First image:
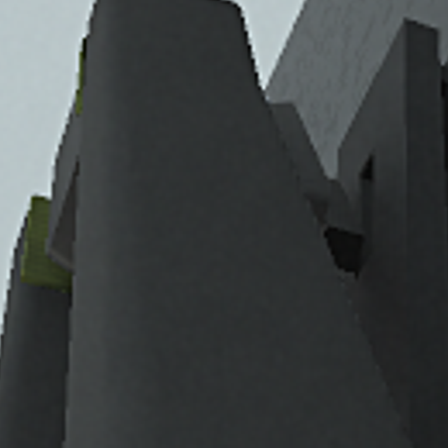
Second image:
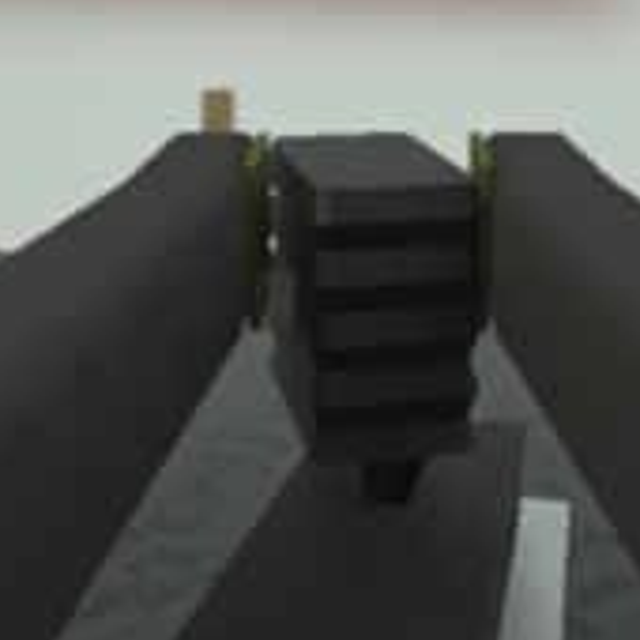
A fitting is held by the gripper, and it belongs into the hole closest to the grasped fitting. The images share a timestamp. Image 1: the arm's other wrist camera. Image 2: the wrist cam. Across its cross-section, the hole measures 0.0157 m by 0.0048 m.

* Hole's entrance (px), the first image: [364, 211]
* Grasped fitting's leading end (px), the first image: [347, 224]
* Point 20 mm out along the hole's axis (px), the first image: [202, 151]
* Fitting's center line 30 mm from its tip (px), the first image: [104, 154]
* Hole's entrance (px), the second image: [395, 475]
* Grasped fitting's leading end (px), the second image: [365, 463]
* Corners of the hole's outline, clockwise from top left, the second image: [385, 450], [427, 453], [405, 505], [359, 500]
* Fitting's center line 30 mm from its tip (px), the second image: [366, 197]
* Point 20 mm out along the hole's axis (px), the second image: [400, 296]
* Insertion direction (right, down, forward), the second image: [-0.03, 0.99, 0.15]
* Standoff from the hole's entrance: 1 mm
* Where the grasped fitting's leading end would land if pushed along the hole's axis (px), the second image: [364, 471]
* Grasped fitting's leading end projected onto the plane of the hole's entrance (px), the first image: [354, 227]

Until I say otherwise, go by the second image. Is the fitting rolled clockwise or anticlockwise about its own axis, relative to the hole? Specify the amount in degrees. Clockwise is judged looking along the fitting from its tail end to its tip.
Anticlockwise, 24°

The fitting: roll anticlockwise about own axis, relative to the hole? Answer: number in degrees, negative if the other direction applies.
24

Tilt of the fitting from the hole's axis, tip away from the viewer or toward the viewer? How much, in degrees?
Away, 5°

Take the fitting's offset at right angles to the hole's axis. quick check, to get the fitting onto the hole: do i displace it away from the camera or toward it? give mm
toward the camera, 1 mm

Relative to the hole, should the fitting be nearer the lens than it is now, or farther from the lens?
Nearer

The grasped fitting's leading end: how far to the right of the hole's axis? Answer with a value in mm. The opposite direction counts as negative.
-3

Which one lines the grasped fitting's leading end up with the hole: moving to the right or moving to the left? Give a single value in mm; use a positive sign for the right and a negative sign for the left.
3

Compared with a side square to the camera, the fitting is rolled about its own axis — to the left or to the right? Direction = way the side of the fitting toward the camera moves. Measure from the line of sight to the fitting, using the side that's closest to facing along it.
Right

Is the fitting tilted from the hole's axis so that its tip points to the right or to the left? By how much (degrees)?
Right, 1°

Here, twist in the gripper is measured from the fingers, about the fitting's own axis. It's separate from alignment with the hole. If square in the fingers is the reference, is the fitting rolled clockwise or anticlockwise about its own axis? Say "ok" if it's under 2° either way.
Anticlockwise

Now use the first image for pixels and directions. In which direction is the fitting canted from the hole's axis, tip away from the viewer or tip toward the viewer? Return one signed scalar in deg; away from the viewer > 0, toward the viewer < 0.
4

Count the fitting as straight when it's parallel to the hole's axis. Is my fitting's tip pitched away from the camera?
Yes.

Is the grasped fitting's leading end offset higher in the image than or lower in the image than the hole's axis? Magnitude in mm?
Lower, 2 mm

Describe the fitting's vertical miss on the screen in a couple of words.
Too far down

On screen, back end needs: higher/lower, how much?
Higher, 4°

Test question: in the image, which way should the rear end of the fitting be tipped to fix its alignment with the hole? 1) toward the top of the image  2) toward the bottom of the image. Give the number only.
1

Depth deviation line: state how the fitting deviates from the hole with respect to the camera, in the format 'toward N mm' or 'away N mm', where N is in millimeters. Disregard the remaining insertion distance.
away 3 mm

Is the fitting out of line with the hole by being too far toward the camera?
No
